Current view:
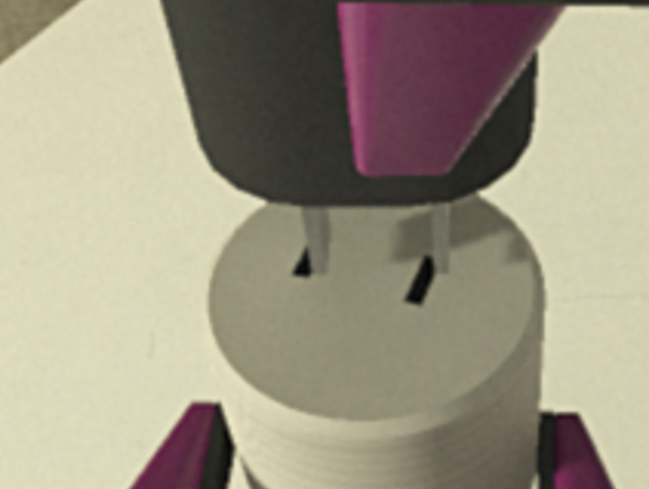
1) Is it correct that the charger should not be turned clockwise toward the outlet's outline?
No
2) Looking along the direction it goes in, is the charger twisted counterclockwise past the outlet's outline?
Yes.
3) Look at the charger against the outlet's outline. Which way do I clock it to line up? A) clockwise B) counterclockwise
A
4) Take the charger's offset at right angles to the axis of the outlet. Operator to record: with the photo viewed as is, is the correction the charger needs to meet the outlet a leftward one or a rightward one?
Leftward
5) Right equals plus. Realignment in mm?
-1.8 mm
